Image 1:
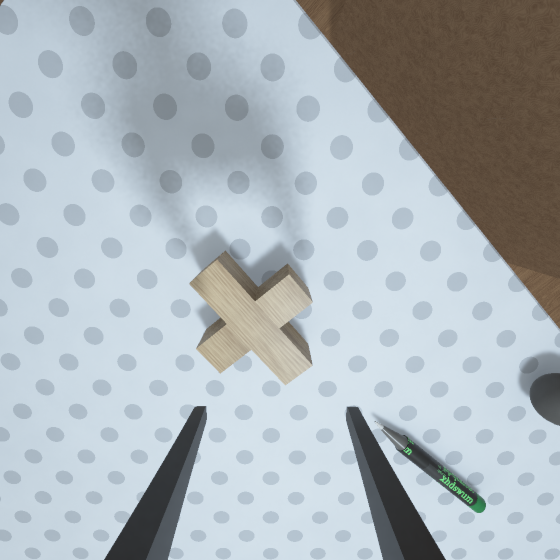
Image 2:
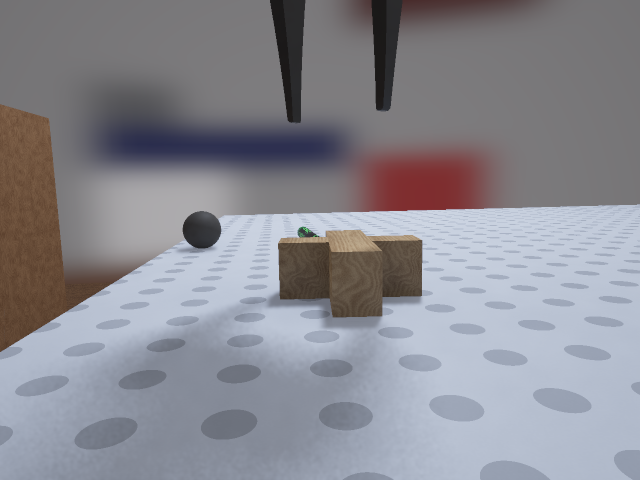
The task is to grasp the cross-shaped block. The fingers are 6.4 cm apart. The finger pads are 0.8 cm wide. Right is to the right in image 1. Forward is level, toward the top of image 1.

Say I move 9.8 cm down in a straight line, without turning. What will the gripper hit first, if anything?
The cross-shaped block
